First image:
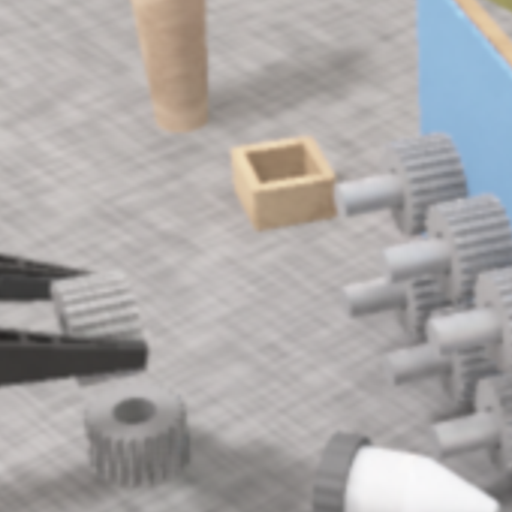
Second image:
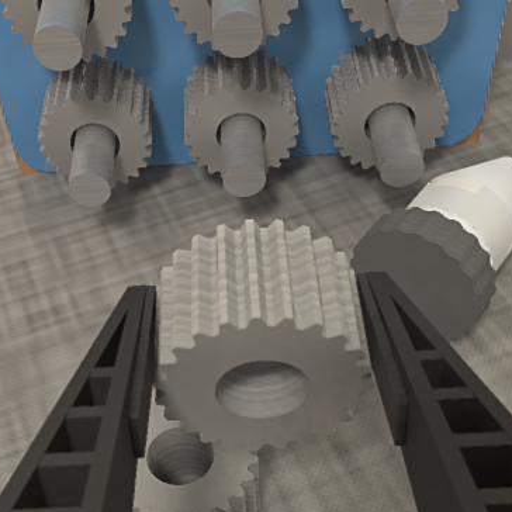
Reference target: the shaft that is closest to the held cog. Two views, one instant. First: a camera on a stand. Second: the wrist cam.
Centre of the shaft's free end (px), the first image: (384, 266)
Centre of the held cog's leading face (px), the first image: (132, 321)
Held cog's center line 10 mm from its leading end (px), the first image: (97, 328)
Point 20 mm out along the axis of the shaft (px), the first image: (322, 280)
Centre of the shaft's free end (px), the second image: (237, 35)
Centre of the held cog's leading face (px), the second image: (255, 294)
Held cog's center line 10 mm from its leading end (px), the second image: (259, 342)
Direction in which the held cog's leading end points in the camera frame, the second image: [-0.01, -0.76, 0.65]
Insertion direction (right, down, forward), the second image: [-0.01, -0.76, 0.65]
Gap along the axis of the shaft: 78.4 mm
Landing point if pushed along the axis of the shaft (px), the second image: (237, 35)
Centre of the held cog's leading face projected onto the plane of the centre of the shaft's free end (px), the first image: (384, 266)
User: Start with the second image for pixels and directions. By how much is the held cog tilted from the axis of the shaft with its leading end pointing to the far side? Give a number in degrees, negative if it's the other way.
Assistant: 0
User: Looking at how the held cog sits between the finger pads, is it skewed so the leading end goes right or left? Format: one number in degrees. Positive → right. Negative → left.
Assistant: 0
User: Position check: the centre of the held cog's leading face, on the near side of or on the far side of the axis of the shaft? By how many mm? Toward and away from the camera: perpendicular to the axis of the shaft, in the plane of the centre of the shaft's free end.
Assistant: 0.0 mm
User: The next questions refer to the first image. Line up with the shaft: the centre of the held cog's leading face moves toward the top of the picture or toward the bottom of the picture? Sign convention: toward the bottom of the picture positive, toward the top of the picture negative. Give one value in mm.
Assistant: 0.0
